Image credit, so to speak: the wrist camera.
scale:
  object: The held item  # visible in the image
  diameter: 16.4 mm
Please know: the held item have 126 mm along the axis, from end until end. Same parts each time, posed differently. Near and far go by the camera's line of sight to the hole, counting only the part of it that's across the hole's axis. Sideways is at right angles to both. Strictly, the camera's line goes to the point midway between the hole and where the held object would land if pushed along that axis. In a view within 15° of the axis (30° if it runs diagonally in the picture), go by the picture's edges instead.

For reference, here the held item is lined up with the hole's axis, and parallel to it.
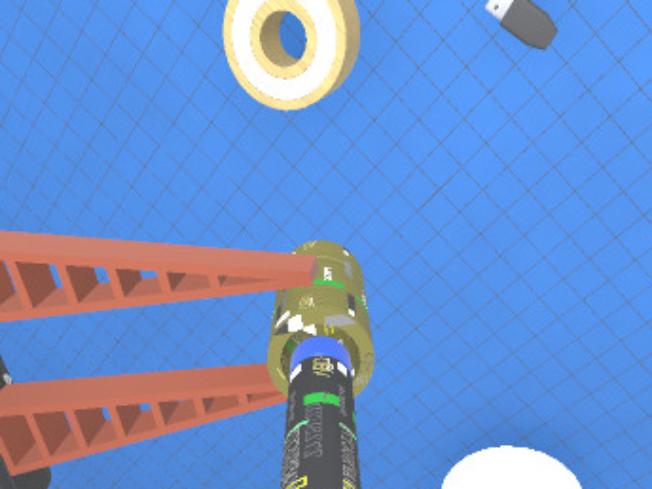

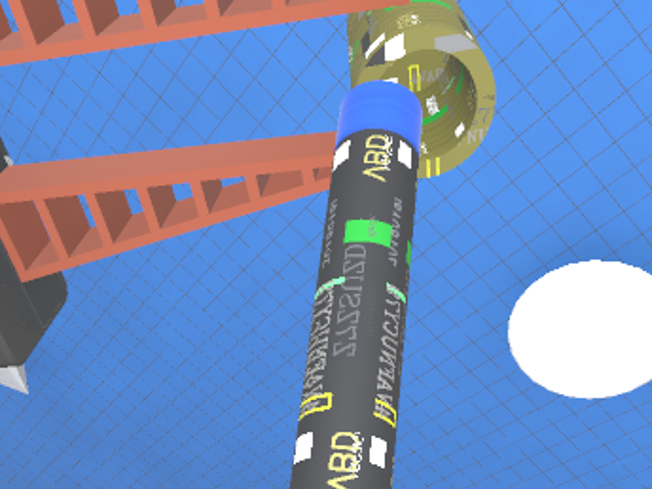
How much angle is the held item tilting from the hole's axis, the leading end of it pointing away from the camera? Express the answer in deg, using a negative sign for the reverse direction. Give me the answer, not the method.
-23

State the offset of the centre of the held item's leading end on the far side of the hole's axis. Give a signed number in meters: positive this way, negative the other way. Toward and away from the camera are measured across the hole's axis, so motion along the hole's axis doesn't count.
-0.004
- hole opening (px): x=423, y=107
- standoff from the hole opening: 0.007 m

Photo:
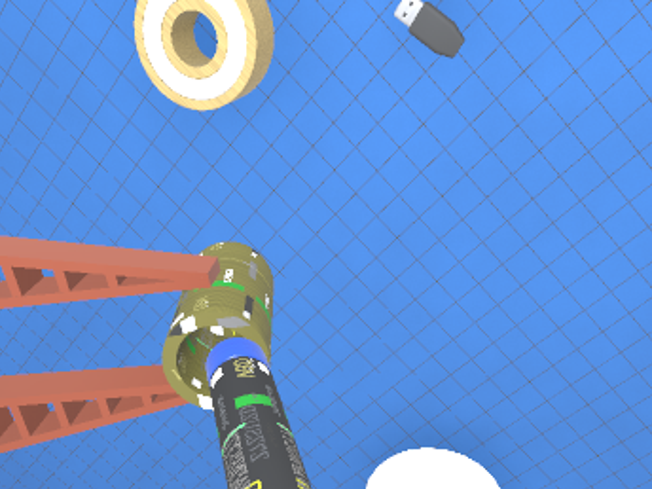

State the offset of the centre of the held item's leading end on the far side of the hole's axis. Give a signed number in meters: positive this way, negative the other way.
-0.002
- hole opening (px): x=216, y=363
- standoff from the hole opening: 0.003 m

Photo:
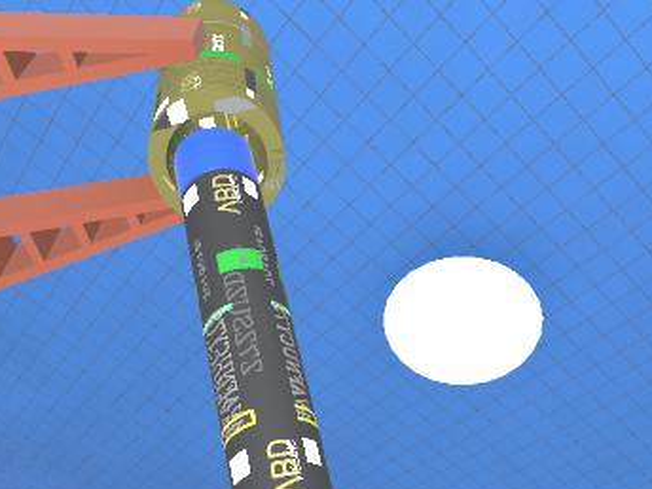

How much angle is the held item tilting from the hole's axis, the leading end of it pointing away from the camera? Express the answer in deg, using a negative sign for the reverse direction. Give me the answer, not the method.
-16

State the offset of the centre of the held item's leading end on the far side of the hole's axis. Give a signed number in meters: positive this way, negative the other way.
-0.002
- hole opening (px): x=217, y=163
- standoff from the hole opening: 0.002 m

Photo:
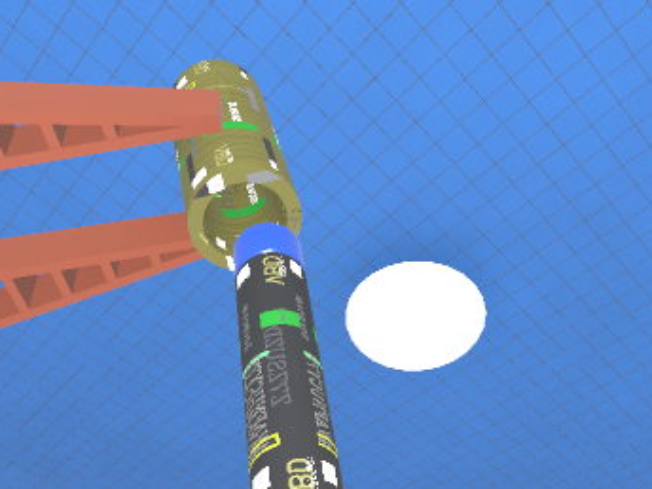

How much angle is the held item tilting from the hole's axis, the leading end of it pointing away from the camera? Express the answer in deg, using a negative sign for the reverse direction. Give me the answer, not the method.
1

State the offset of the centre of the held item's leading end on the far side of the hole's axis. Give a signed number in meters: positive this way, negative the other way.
-0.001
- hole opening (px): x=245, y=222
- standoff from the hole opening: 0.016 m

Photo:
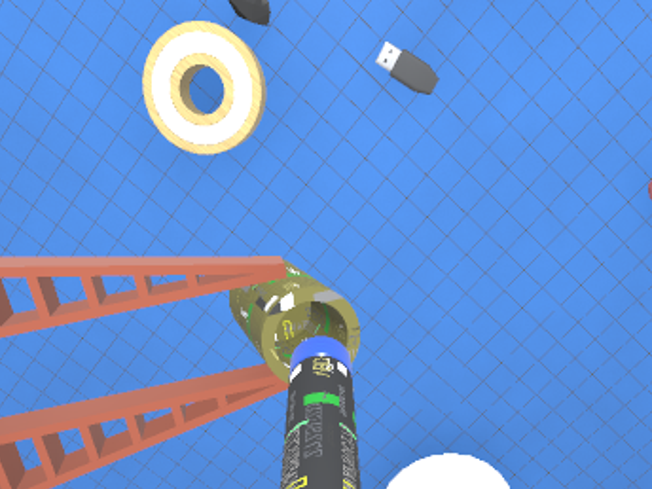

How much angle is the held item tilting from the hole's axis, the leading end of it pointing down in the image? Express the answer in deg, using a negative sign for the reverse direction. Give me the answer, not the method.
-10

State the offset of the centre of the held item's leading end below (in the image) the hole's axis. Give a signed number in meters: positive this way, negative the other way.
0.003
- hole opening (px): x=311, y=339
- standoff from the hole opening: 0.014 m

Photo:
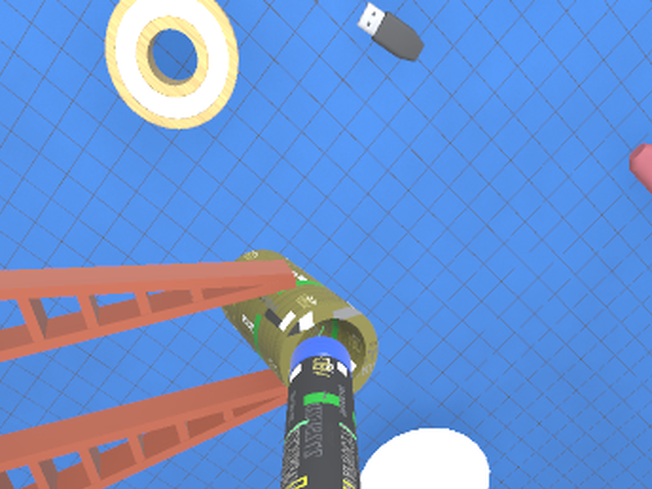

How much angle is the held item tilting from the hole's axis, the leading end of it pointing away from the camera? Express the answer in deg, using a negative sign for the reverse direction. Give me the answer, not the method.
13

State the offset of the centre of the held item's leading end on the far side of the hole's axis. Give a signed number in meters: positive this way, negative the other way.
-0.003
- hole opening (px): x=330, y=356
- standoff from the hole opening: 0.003 m

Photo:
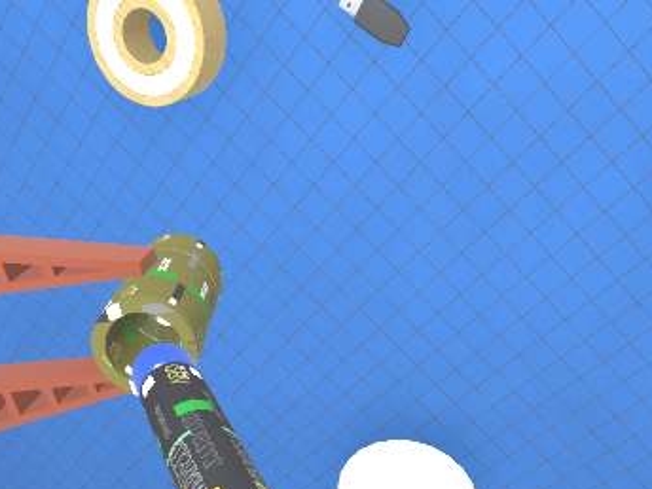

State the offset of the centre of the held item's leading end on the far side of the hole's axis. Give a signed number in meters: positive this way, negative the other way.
-0.004
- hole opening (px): x=144, y=349
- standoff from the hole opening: 0.014 m
